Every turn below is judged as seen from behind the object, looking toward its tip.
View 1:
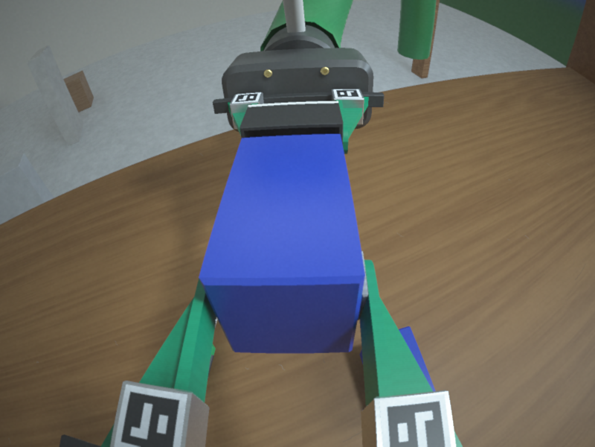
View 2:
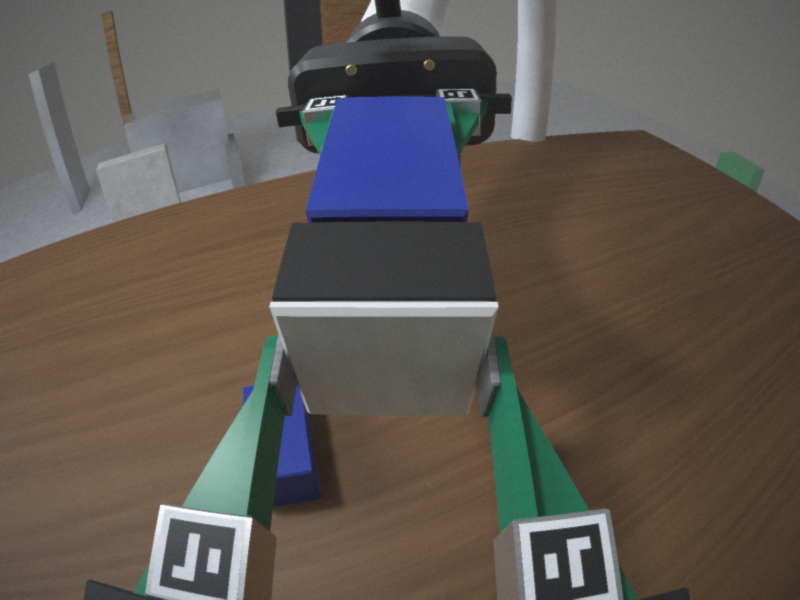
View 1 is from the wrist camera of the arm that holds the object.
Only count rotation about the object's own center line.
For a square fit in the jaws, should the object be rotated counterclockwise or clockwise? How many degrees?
clockwise, 3.5°
